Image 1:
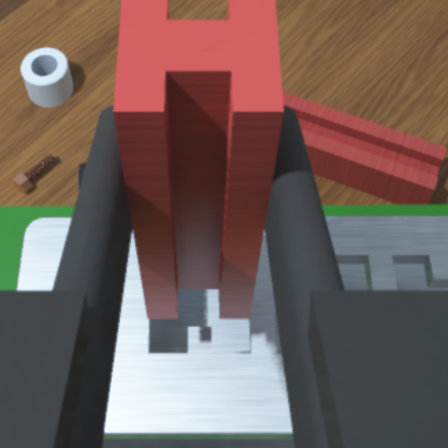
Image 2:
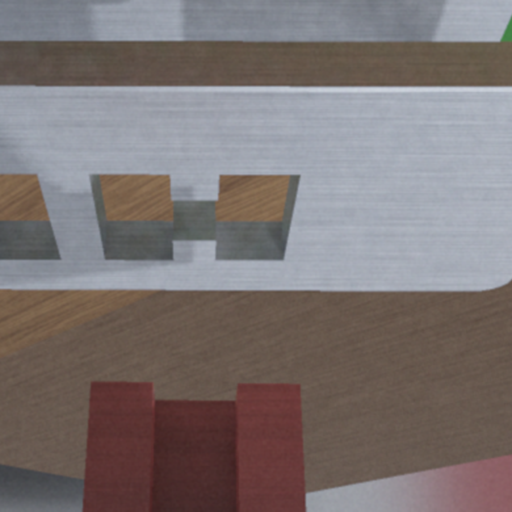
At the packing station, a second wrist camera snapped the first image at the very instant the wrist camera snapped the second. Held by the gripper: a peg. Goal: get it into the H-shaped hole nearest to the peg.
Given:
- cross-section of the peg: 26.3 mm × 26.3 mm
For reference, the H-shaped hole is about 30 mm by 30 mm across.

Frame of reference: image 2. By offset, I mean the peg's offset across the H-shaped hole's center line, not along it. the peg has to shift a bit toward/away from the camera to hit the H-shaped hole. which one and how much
away, 1.6 mm
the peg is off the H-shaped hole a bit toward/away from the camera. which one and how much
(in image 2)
toward, 1.6 mm
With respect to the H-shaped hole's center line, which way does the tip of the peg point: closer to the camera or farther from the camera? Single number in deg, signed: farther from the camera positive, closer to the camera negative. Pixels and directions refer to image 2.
0.0
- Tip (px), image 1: (198, 270)
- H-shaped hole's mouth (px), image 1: (199, 302)
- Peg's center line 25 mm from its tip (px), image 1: (198, 231)
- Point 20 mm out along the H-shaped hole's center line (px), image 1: (199, 277)
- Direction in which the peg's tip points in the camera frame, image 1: [0.00, 0.57, 0.82]
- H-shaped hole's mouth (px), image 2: (194, 221)
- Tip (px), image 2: (195, 411)
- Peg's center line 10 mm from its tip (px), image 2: (194, 487)
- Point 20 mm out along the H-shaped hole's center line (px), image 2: (194, 346)
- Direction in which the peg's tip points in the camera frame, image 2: [0.01, -0.86, 0.52]
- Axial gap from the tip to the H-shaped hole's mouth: 29.6 mm
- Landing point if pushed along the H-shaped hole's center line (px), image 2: (195, 216)
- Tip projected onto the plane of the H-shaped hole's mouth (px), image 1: (199, 307)
